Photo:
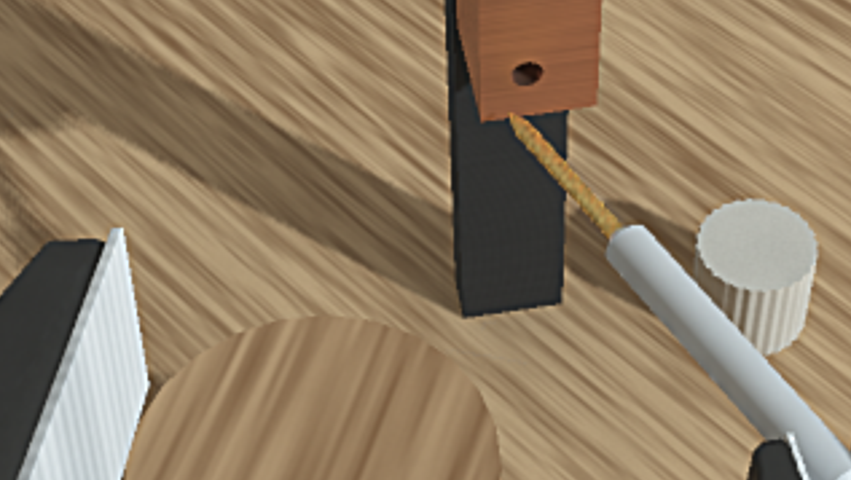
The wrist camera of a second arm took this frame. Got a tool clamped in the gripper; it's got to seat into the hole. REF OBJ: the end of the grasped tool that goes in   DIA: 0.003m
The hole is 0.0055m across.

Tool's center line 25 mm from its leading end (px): [591, 205]
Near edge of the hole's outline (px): [524, 63]
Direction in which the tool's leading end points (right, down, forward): [-0.53, -0.61, 0.59]
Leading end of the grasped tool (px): [508, 112]
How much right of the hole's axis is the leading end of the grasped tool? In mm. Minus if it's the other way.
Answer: -4.6
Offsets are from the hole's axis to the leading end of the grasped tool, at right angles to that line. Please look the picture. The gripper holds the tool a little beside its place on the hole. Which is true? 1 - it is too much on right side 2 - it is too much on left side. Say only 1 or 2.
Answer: 2
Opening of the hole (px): [526, 74]
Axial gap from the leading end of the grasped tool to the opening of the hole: 2.1 mm
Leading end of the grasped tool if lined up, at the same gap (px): [529, 82]
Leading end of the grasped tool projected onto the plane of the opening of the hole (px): [506, 104]
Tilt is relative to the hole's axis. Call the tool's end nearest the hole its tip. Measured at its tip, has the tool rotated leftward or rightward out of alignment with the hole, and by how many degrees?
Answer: Leftward, 21°
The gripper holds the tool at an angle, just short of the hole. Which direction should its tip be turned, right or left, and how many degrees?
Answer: Right, 21 degrees
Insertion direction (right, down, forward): [-0.18, -0.74, 0.65]
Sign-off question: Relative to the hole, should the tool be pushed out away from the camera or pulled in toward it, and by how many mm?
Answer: In toward the camera, 5.8 mm
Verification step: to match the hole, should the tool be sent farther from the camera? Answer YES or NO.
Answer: NO
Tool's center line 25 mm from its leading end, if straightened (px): [537, 224]
